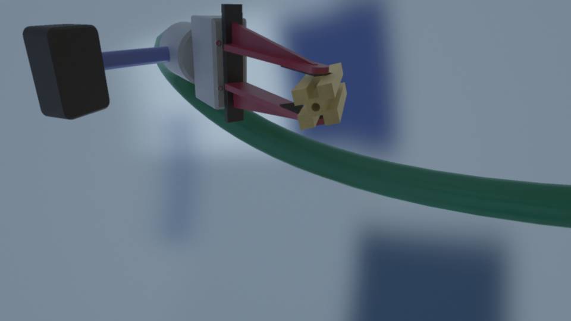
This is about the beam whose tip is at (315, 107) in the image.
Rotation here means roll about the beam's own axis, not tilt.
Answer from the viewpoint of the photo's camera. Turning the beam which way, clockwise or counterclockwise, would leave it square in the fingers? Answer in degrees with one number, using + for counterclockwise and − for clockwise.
-15.7

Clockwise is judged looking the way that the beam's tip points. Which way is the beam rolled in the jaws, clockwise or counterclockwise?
Clockwise

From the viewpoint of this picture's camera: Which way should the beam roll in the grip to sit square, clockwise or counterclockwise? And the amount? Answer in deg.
15.7 deg clockwise
